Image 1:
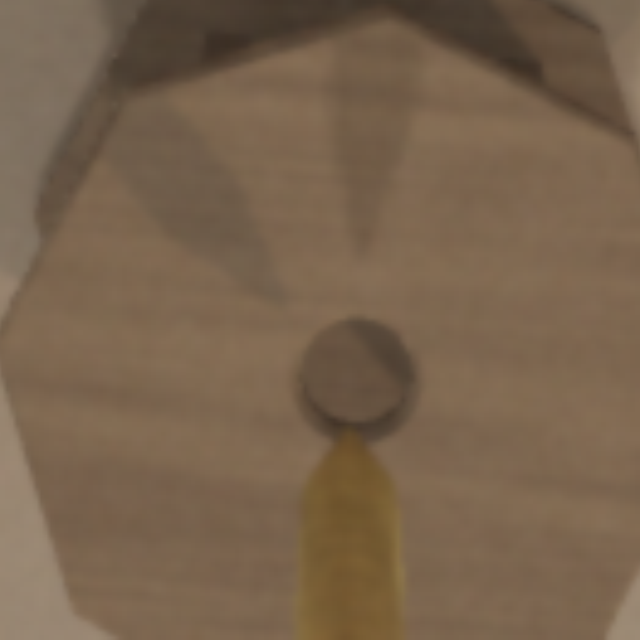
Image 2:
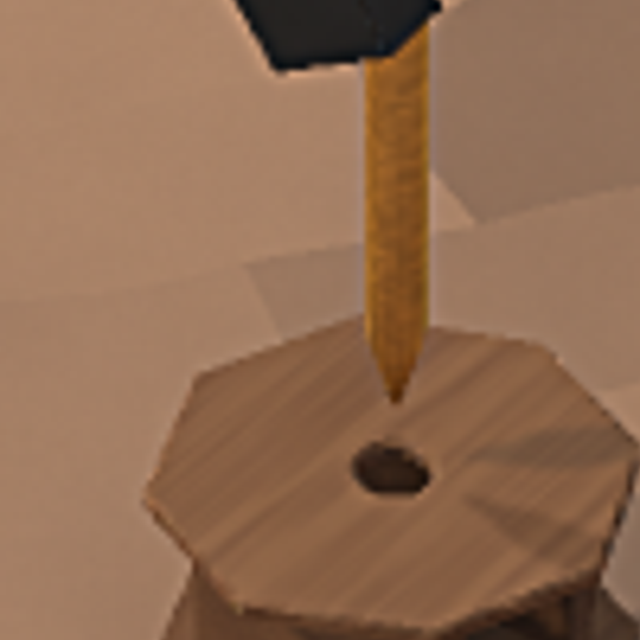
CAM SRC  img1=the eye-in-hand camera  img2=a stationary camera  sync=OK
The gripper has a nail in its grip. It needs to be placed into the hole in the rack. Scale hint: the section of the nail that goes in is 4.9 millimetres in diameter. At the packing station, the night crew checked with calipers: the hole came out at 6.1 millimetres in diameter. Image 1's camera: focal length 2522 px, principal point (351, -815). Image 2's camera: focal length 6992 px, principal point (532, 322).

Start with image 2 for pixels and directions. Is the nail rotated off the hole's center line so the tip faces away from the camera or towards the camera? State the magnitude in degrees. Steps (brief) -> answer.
If it were straight, the nail would be seen about 51° from end-on
It's seen about 50° from end-on
Its back end leans 51 - 50 = 1° towards the camera, so its tip points away from the camera
So: away, 1°
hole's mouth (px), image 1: (356, 378)
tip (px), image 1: (349, 435)
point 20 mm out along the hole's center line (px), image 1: (358, 567)
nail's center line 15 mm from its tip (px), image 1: (349, 585)
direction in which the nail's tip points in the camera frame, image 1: [0.00, 0.03, 1.00]
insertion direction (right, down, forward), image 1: [0.00, 0.03, 1.00]
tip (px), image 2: (395, 403)
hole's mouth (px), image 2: (395, 468)
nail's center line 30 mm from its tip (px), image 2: (396, 99)
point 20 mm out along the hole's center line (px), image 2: (395, 270)
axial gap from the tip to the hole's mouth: 6.3 mm
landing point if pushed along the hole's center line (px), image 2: (395, 464)
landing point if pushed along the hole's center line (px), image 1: (349, 382)
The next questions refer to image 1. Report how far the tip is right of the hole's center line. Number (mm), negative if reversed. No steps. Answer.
-0.4
